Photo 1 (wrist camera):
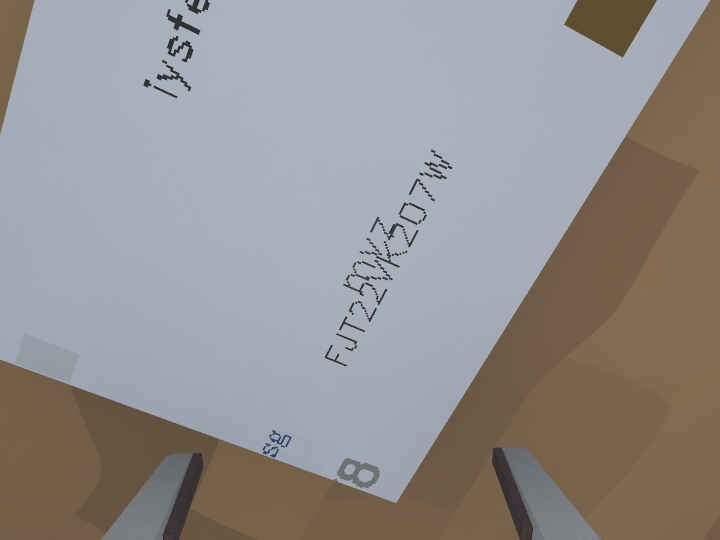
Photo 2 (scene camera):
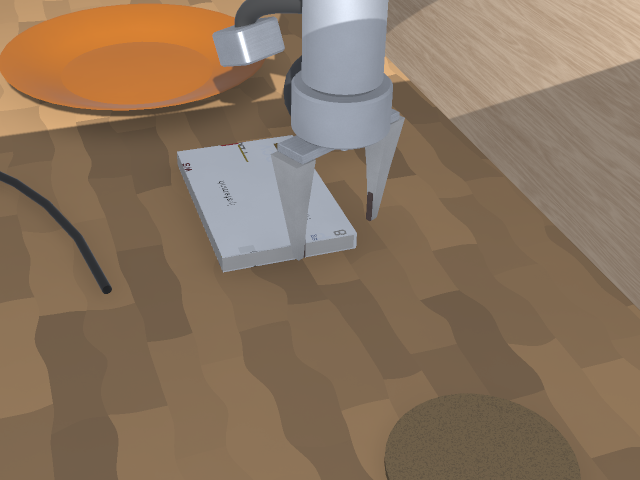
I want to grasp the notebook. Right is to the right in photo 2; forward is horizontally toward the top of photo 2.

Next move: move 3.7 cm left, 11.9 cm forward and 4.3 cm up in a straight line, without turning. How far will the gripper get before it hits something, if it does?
About 0.9 cm
